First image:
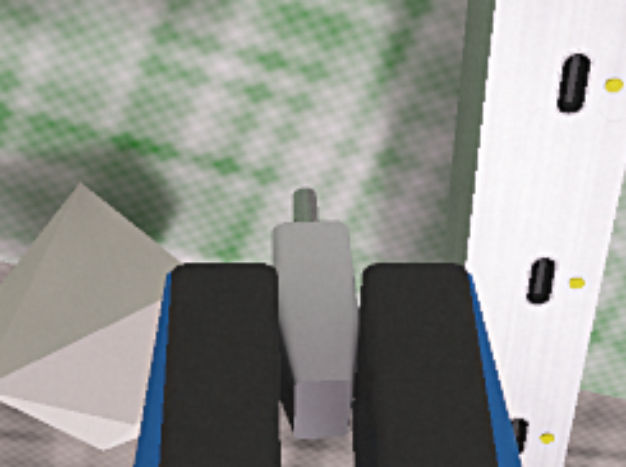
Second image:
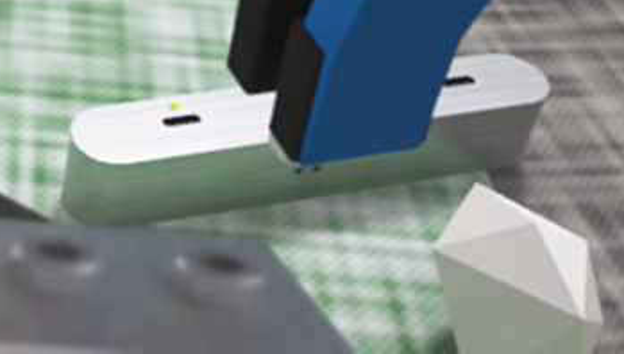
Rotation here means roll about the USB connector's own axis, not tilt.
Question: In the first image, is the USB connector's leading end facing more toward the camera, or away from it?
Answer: Away
